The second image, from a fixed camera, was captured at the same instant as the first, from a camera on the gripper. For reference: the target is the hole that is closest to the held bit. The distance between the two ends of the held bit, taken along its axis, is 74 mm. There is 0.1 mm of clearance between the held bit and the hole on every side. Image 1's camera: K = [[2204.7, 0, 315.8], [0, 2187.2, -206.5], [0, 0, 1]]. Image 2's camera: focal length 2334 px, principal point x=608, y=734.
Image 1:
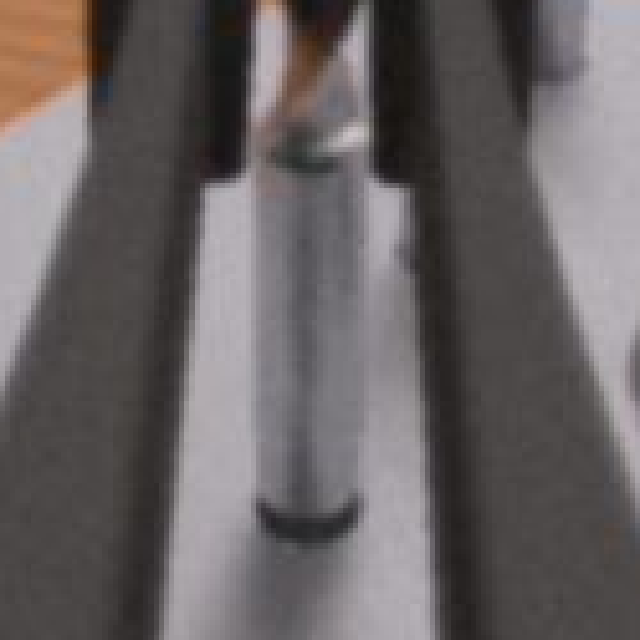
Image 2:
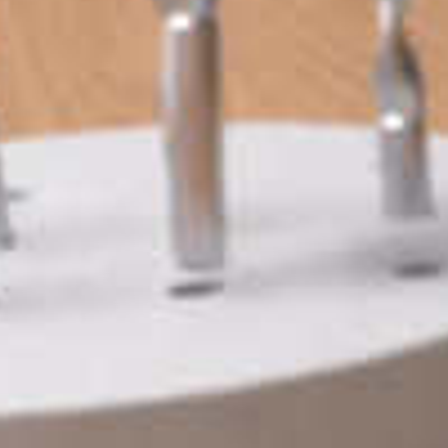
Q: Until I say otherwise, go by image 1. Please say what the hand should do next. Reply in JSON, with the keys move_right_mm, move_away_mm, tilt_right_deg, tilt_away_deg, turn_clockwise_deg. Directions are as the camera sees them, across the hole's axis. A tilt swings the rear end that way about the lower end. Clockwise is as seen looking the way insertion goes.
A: {"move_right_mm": 0.0, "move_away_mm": 1.0, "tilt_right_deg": 0, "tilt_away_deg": 5, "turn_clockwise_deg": 0}
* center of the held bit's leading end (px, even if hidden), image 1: x=308, y=482
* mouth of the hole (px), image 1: x=308, y=503
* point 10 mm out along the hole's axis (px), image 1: x=309, y=397
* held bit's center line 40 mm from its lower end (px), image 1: x=311, y=40
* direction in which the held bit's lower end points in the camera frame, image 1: [-0.01, 0.85, 0.53]
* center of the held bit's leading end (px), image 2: x=199, y=266
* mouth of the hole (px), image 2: x=195, y=288
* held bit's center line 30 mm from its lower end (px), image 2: x=191, y=39
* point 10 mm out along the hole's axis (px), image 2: x=185, y=216
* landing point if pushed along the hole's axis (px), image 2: x=202, y=287
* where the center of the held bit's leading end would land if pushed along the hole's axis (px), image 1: x=307, y=513
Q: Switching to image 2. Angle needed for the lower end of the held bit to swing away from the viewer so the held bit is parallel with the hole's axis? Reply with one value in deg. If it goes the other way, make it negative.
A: 1
